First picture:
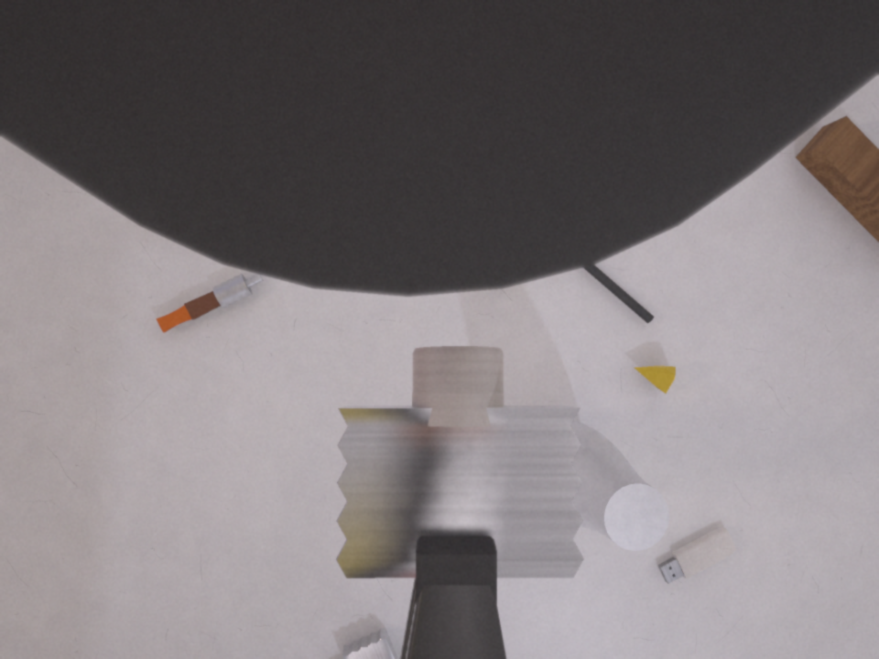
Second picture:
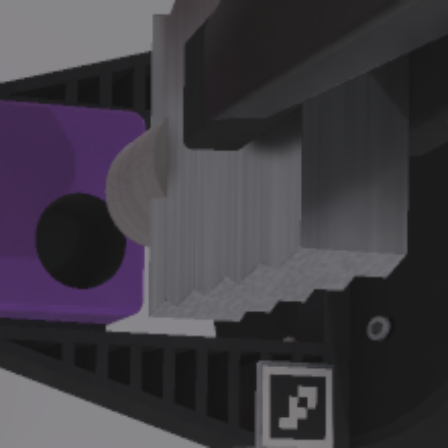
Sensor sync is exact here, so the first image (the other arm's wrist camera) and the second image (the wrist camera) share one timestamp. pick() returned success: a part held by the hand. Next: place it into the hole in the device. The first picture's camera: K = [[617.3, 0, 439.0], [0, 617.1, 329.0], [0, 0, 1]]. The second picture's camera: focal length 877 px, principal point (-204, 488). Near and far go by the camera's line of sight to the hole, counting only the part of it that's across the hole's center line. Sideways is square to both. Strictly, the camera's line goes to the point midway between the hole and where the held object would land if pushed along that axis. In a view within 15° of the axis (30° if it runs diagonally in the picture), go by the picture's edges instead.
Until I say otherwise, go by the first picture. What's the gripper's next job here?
It's lined up and straight, so guide it straight in.
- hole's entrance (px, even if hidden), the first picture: (458, 222)
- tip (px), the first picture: (457, 348)
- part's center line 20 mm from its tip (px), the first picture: (458, 463)
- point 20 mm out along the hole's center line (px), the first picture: (458, 332)
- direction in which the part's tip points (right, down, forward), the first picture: [0.00, -1.00, 0.09]
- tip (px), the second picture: (154, 194)
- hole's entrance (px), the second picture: (81, 240)
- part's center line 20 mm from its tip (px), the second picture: (244, 139)
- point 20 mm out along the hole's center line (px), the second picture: (143, 202)
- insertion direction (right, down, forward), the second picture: [-0.15, 0.01, 0.99]
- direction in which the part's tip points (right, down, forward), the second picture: [-0.15, 0.00, 0.99]
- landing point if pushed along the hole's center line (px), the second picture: (81, 239)
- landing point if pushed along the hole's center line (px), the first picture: (457, 222)
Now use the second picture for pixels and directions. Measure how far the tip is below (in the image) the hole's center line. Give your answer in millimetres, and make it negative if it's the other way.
-0.1
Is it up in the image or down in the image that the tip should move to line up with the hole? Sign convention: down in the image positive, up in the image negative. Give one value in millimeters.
0.1
